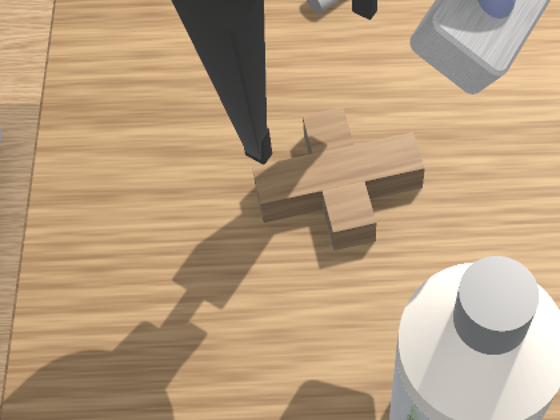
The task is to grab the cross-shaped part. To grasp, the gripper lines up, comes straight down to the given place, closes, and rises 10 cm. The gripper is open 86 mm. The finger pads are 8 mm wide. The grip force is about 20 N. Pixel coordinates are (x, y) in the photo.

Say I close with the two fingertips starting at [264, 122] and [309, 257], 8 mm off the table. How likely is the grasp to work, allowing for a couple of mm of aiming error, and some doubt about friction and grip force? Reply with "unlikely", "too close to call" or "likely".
likely
